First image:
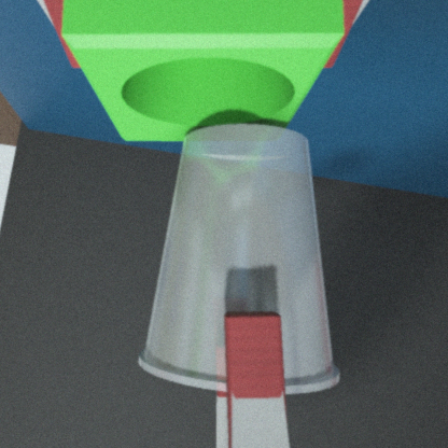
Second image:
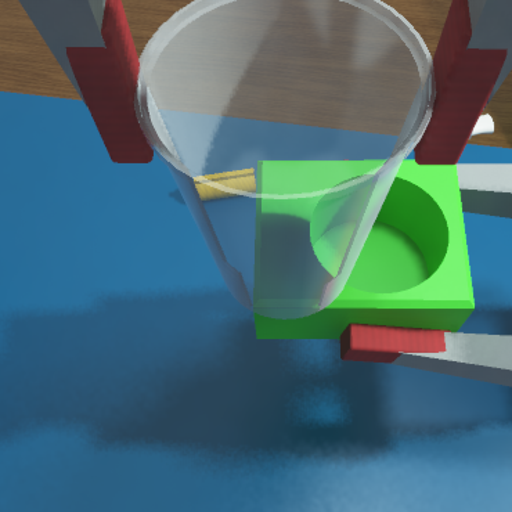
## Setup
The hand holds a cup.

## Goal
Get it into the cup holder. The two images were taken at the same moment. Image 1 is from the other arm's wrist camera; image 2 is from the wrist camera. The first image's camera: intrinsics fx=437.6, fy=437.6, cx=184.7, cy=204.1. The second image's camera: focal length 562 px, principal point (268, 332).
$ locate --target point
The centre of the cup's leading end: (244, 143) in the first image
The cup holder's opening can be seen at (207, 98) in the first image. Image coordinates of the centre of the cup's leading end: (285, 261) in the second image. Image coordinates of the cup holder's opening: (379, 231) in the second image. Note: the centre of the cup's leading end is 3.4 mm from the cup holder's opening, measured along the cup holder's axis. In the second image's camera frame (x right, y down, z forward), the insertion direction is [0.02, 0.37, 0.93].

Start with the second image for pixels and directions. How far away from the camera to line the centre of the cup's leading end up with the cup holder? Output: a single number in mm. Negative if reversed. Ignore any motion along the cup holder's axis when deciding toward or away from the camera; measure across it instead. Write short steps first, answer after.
The second image: tip at (285, 261), cup holder at (379, 231)
The first image: tip at (244, 143), cup holder at (207, 98)
Let g be the gap along the axis, d the offset away from the second image's camera, and s the offset to the right in the second image
s ≈ -28.7 mm
In the second image it looks -16.6 mm out along the axis: 0.55 g + 0.83 d + 0.11 s = -16.6
In the first image it looks 15.0 mm out along the axis: 0.93 g - 0.07 d - 0.37 s = 15.0
Solving: g = 3.3 mm, d = -18.4 mm
Answer: 18.4
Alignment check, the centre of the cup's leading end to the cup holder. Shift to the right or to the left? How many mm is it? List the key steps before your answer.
Tip at (285, 261), cup holder at (379, 231)
Gap along the axis ≈ 3.4 mm
Pushed straight in, it lands at (285, 266)
Its miss has a component of 86.7 px to the left
Scale that way ≈ 3.03 px/mm
Offset = 86.7 / 3.03 = 28.6 mm
Answer: 28.6 mm right
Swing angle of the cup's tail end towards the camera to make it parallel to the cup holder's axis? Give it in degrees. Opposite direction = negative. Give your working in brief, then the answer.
Tip at (285, 261)
50 mm back along its center line: (284, 152)
If it were straight, that would be at (286, 159)
The difference has a component of 6.8 px further from the camera
At about 3.41 px/mm, that's 6.8 / 3.41 = 2.0 mm
Its tail end leans asin(2.0 / 50) = 2° that way, so its tip points nearer to the camera
Answer: 2
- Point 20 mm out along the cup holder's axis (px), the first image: (206, 170)
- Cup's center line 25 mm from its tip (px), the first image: (241, 216)
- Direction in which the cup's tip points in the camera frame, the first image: [0.06, -0.99, 0.14]
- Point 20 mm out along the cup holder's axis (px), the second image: (389, 195)
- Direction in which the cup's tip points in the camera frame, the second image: [0.03, 0.41, 0.91]
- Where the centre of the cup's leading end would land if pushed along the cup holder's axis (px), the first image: (244, 134)
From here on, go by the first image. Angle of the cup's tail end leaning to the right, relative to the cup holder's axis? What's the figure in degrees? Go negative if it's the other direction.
-2
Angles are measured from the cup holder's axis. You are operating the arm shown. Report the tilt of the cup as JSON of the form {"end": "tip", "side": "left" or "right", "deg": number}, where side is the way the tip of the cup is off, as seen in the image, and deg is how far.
{"end": "tip", "side": "right", "deg": 2}
